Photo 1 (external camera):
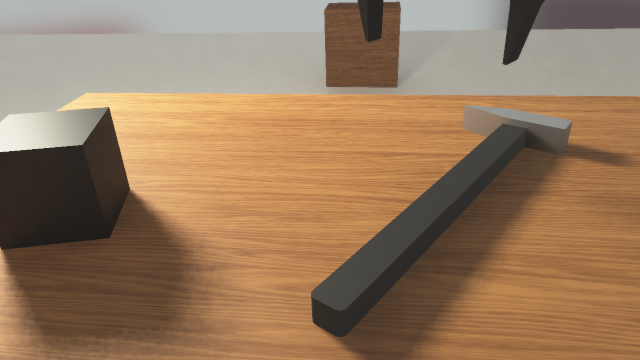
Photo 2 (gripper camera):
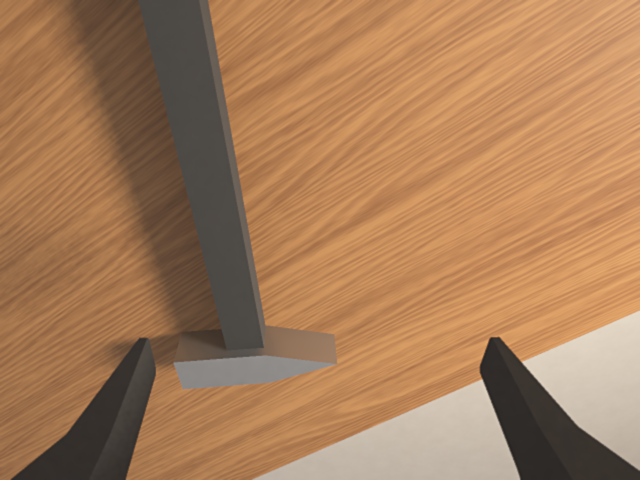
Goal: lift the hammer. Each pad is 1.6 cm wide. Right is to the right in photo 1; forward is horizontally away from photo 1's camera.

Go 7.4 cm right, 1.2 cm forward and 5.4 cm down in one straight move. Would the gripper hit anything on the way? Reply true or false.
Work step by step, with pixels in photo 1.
Path of the gripper's tip: (435, 50) to (525, 116)
Height above the table: 8.5 cm to 3.1 cm
Nothing is in the way.
Answer: false
